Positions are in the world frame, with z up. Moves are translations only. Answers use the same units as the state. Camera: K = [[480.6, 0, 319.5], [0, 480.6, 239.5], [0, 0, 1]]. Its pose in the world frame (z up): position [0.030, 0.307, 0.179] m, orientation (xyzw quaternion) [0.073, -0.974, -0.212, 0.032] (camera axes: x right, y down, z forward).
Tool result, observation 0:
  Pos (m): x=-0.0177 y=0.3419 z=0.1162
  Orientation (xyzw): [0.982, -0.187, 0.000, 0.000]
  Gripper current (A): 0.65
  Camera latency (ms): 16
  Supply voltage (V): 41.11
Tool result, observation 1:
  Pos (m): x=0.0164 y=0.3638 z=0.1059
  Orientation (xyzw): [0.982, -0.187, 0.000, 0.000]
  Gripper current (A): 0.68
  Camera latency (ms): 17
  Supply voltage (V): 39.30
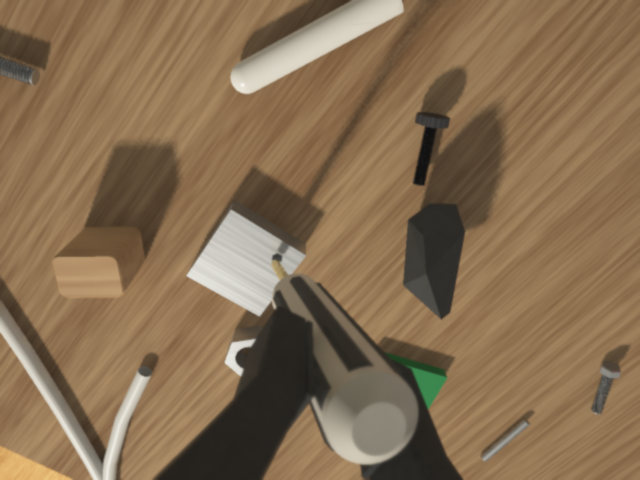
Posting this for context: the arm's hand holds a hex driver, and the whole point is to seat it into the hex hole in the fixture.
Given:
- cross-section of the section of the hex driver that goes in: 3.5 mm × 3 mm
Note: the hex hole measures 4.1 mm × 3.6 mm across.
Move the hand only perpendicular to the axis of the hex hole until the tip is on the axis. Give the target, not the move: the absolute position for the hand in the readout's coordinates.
x=0.0159 y=0.3628 z=0.1059
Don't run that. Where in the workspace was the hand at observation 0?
x=-0.0177 y=0.3419 z=0.1162
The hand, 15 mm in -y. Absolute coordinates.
x=0.0164 y=0.3488 z=0.1059
